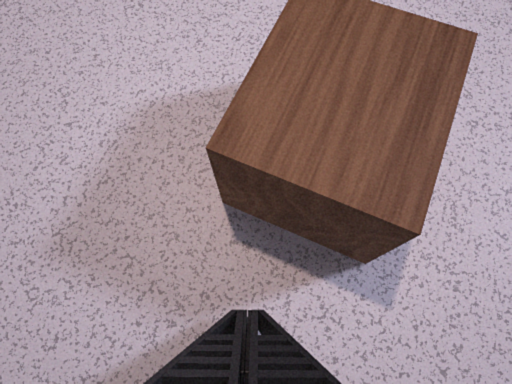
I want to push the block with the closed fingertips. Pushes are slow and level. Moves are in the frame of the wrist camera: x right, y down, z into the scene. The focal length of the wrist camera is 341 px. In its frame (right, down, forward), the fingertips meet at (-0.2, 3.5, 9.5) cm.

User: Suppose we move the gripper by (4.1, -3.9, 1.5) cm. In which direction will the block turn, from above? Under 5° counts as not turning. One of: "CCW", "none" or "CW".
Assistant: CCW
